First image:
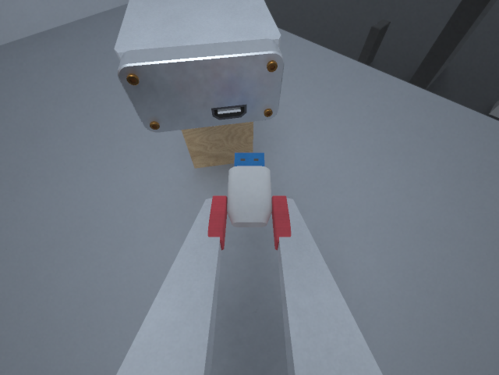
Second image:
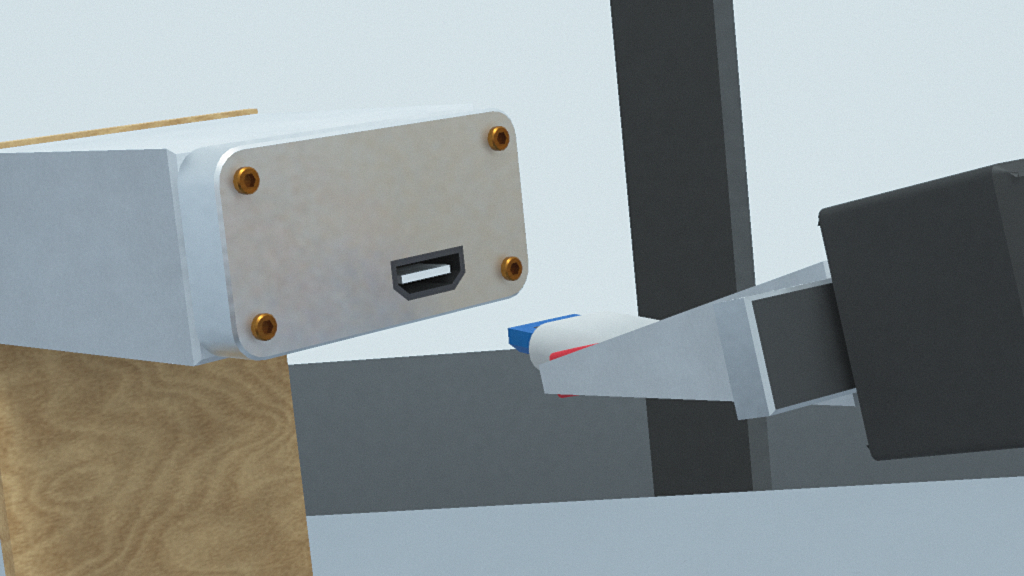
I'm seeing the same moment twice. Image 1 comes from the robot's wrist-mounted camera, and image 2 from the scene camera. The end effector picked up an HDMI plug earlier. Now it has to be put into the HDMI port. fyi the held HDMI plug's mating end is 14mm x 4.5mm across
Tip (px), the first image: [249, 155]
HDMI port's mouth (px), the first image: [229, 112]
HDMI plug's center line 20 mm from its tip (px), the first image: [249, 191]
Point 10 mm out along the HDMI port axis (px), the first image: [232, 126]
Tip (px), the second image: [541, 333]
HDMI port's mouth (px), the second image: [429, 274]
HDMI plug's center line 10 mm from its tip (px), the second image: [577, 341]
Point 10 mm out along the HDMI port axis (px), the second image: [468, 276]
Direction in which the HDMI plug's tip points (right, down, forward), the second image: [-0.58, -0.11, 0.81]
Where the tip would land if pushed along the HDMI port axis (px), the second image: [463, 327]
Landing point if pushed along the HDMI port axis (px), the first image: [243, 127]

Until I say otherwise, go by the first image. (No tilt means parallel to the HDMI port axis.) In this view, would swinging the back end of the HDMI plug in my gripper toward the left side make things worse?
Yes

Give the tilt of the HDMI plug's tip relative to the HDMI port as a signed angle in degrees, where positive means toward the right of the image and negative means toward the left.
+9°

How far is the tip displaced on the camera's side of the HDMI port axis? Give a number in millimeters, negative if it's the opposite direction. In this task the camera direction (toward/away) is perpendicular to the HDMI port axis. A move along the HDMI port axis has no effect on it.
-11.3

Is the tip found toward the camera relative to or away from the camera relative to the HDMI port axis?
Away

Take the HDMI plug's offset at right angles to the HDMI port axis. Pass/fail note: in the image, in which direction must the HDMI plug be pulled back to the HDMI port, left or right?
Left

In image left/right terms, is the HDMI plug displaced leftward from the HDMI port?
No

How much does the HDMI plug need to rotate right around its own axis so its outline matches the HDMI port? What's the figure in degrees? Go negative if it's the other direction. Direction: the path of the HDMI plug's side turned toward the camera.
0

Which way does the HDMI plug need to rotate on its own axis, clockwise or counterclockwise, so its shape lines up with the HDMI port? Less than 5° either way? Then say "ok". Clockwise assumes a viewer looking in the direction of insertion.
ok

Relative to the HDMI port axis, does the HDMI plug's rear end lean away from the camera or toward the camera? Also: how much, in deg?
1° away

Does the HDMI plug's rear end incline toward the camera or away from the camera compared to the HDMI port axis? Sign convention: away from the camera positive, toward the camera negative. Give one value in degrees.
1

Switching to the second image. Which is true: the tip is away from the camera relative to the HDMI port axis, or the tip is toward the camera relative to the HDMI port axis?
Away

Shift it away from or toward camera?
Toward
